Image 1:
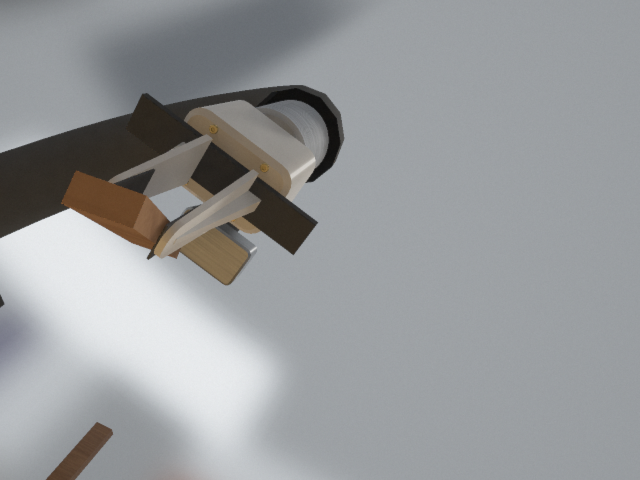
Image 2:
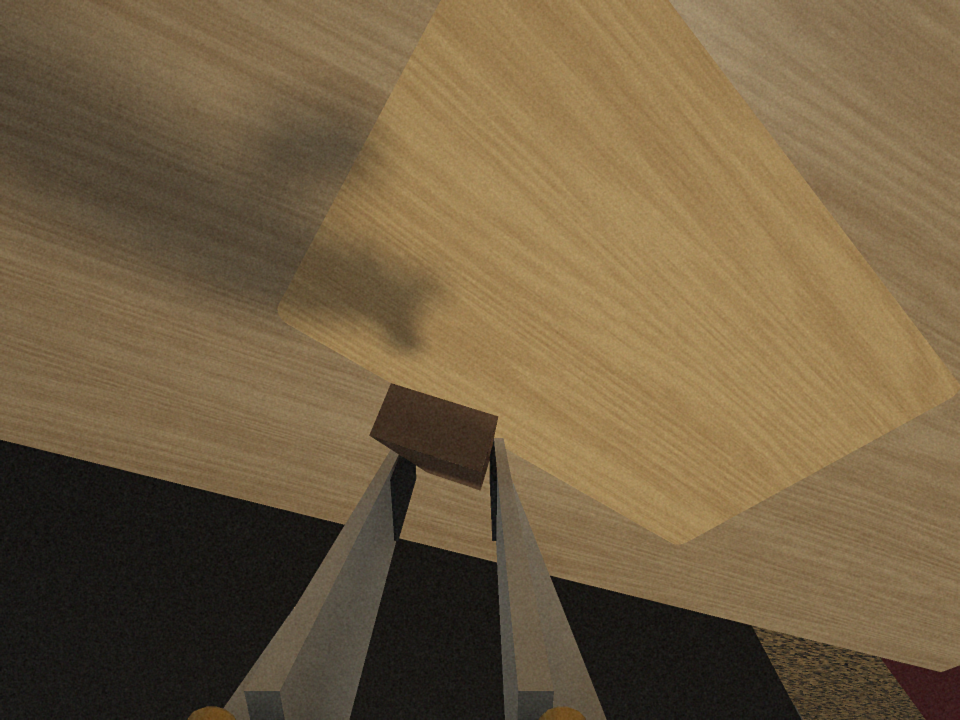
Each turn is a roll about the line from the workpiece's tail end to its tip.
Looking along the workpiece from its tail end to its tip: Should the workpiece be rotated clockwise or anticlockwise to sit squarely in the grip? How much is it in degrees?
anticlockwise, 18 degrees
